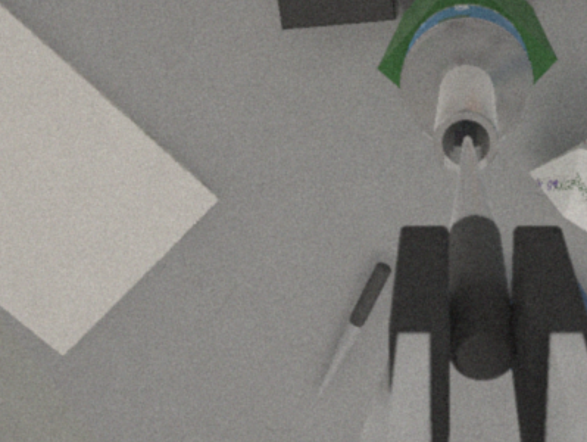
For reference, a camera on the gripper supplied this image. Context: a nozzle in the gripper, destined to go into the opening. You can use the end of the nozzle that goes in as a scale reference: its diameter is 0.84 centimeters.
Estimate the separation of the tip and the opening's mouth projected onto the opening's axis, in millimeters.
12.6 mm
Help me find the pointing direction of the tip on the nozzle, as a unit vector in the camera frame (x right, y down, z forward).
[0.00, -0.33, 0.94]
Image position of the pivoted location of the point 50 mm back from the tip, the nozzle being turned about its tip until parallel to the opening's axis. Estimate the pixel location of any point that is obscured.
[466, 228]
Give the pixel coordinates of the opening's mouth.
[465, 142]
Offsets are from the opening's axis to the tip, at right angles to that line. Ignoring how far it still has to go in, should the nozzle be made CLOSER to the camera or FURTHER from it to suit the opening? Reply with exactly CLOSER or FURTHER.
FURTHER
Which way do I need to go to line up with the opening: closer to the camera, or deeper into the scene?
Deeper into the scene.
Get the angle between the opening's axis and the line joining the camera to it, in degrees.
16.8°
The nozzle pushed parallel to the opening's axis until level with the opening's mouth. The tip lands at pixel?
[467, 124]
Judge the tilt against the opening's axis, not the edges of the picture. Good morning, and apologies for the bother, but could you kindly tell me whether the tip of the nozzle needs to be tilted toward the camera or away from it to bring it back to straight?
Away
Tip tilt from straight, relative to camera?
1.6° toward the camera.
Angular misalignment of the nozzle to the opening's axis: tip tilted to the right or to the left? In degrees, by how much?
Left, 1.5°
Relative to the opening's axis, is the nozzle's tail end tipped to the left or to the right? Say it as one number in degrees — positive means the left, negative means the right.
-1.5
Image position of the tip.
[467, 140]
